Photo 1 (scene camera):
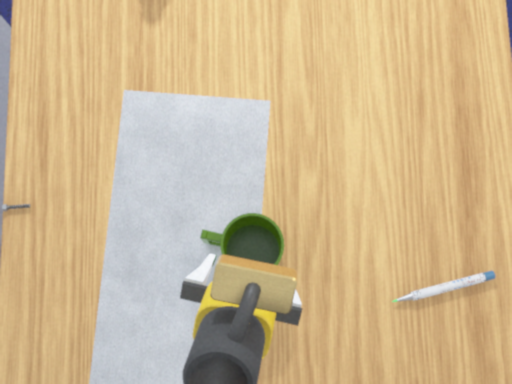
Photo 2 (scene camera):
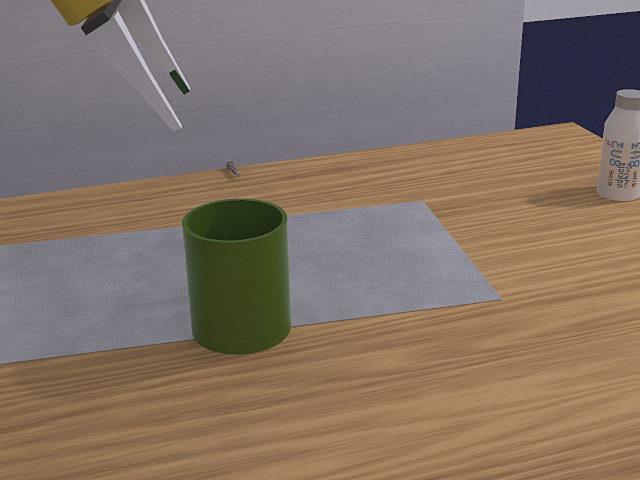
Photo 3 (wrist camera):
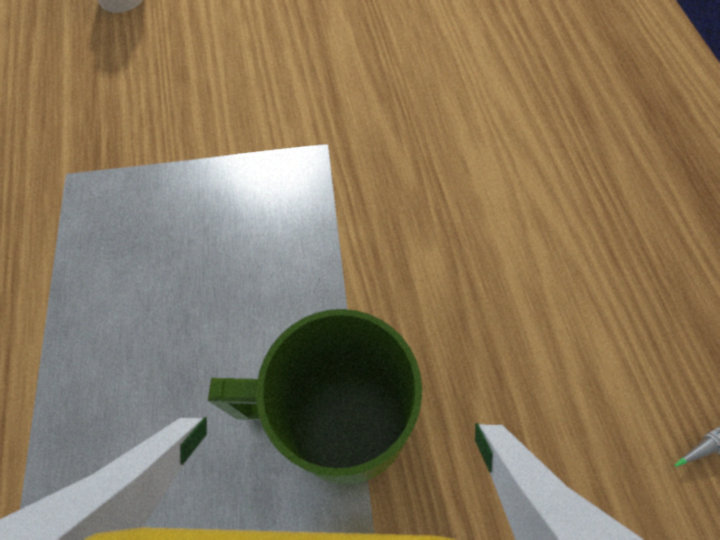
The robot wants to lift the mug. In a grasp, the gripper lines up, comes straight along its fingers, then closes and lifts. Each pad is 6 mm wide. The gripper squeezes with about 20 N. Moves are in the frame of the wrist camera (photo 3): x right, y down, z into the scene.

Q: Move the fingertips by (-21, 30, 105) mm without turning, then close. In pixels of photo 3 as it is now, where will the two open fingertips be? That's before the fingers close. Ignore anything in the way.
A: (227, 422) and (387, 426)

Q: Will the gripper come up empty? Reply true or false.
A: true

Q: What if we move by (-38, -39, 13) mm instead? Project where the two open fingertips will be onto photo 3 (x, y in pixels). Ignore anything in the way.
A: (103, 293) and (349, 297)

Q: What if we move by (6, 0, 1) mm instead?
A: (227, 425) and (494, 431)
